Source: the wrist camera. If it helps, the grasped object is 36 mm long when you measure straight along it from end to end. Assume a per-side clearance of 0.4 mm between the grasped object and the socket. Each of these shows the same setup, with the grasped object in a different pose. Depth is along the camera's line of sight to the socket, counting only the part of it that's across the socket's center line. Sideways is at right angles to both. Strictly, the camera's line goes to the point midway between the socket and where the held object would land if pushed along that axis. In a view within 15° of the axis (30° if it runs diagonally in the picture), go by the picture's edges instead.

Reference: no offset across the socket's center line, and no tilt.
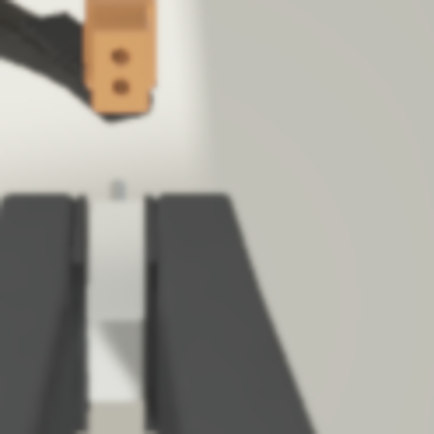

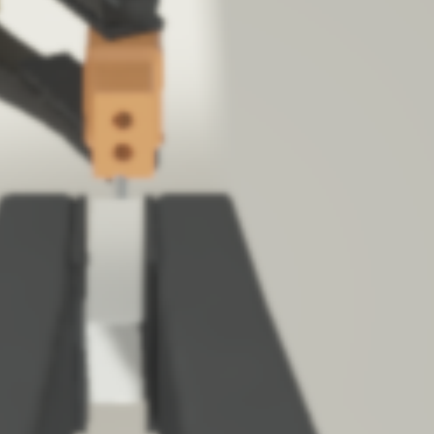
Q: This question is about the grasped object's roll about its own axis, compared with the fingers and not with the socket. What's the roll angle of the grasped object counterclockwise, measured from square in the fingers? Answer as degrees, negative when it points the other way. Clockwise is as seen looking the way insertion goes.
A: 2
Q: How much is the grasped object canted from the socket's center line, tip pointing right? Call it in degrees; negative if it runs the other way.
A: 0
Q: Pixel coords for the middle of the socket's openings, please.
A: (122, 137)
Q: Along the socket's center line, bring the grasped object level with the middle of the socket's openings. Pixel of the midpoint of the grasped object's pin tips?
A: (123, 128)
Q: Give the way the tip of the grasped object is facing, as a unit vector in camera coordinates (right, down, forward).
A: [0.01, -0.56, 0.83]

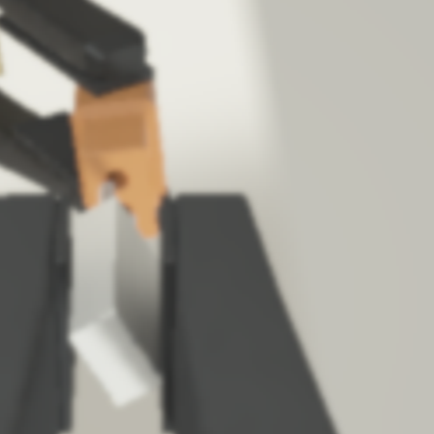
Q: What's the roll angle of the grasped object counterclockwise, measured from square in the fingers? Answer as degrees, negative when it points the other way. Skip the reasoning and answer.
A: 30
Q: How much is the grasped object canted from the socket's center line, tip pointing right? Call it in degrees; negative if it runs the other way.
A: 0
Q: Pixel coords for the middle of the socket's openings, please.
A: (119, 197)
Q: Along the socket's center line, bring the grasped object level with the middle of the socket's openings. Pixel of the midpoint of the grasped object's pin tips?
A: (118, 187)
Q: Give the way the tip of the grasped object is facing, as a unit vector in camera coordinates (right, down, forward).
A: [0.00, -0.53, 0.85]

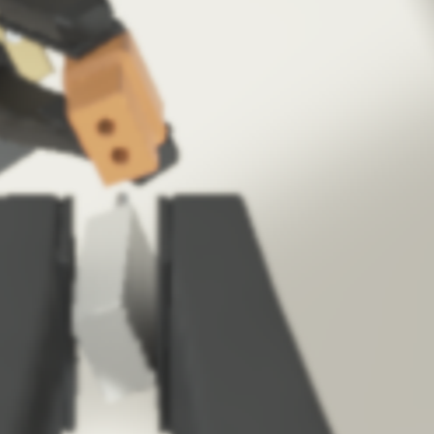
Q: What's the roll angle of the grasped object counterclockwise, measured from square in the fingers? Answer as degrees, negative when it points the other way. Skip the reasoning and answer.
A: 21
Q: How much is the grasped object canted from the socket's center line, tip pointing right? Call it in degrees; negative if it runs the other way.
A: 3
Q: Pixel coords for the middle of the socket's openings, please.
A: (112, 141)
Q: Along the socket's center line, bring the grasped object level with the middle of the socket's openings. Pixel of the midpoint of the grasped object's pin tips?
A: (129, 125)
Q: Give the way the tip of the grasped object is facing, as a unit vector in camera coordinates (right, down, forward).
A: [0.05, -0.47, 0.88]

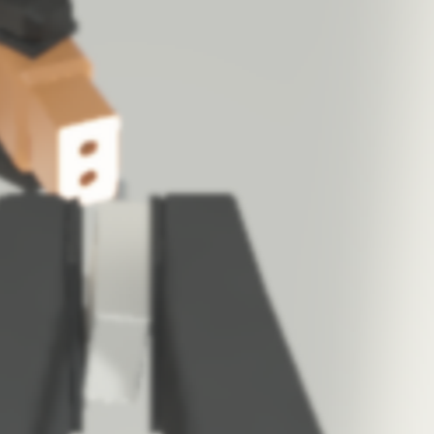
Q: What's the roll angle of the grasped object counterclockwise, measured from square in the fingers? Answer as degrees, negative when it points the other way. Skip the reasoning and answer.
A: -8
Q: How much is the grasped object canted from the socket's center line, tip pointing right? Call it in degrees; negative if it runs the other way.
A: 16
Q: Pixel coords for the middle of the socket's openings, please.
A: (88, 163)
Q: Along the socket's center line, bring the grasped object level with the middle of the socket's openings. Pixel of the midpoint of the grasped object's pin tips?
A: (88, 161)
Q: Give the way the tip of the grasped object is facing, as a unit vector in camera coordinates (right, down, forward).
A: [0.00, -0.53, 0.85]

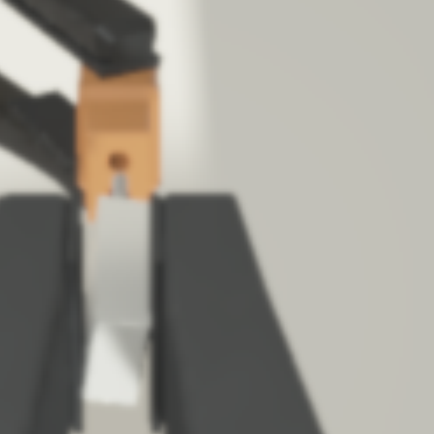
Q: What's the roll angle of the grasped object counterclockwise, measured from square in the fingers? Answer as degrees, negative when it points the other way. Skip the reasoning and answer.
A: -9
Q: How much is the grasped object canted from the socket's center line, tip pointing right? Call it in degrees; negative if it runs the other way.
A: 0
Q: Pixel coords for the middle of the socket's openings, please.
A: (118, 179)
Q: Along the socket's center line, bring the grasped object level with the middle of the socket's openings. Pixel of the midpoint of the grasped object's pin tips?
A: (118, 170)
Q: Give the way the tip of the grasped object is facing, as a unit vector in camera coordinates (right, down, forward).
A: [0.00, -0.56, 0.83]

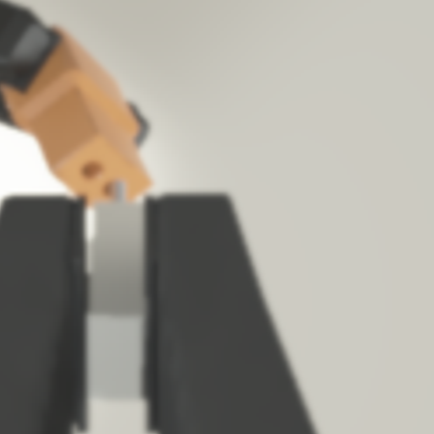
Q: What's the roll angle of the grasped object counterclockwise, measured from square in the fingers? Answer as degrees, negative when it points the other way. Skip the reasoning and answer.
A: -1
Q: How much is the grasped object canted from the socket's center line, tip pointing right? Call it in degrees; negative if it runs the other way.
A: 12
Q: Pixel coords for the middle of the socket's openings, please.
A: (102, 180)
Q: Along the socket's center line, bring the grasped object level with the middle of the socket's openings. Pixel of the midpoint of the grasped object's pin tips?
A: (104, 172)
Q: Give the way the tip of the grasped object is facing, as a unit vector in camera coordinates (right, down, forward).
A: [0.00, -0.53, 0.85]

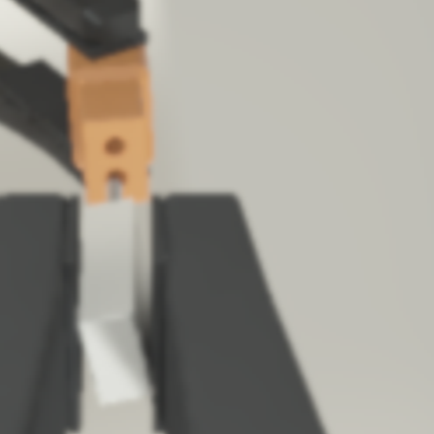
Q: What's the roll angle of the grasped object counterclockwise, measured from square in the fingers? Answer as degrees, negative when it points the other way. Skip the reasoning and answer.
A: 12
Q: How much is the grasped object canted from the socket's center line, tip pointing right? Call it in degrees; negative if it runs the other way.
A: 3
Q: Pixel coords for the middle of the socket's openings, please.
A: (115, 162)
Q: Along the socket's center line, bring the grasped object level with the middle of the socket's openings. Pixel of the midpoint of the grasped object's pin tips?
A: (114, 155)
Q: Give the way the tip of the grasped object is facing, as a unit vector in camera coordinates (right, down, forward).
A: [0.00, -0.53, 0.85]
